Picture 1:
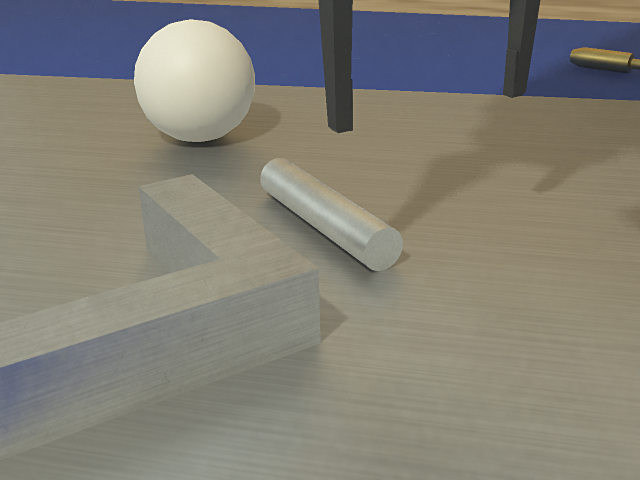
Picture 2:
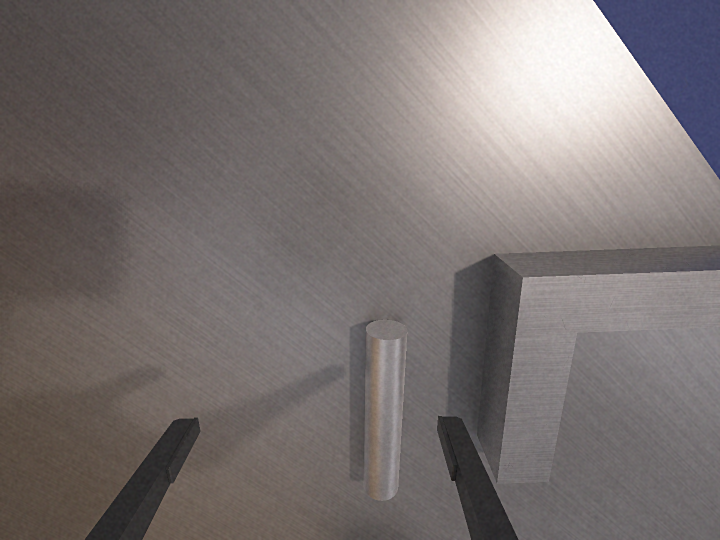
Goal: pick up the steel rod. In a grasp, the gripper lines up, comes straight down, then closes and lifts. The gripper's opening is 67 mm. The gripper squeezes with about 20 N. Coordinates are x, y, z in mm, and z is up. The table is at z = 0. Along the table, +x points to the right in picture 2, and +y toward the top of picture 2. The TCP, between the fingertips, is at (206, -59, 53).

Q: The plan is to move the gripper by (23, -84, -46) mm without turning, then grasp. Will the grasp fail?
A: Yes

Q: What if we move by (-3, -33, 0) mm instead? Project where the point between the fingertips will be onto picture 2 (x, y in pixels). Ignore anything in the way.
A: (312, 507)

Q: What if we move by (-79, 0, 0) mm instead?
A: (34, 426)

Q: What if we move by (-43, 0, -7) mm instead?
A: (176, 407)
